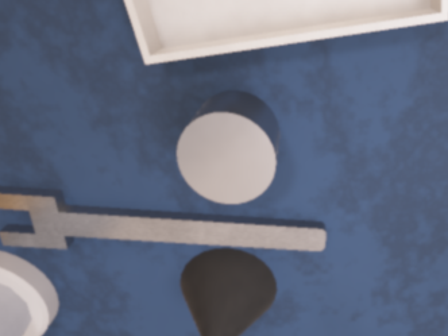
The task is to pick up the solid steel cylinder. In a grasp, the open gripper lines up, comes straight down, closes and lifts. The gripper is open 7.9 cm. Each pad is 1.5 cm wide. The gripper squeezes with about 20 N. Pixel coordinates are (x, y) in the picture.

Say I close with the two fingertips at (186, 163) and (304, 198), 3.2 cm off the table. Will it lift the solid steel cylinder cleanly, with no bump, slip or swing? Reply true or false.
false
